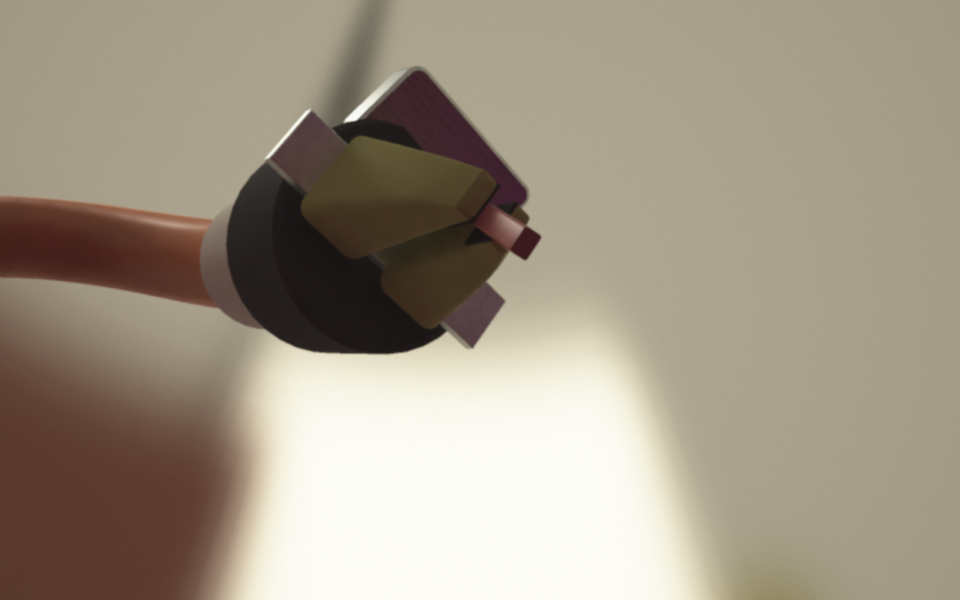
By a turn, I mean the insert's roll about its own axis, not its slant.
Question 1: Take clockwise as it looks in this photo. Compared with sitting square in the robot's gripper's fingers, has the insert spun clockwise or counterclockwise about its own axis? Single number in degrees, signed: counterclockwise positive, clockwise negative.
12

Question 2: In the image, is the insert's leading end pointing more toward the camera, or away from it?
toward

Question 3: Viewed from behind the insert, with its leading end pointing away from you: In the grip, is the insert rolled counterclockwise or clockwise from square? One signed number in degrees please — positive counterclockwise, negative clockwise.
-12

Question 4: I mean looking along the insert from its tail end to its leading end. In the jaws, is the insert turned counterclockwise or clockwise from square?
clockwise

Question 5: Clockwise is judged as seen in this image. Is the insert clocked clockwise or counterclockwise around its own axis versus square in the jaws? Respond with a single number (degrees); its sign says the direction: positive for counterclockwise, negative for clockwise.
12
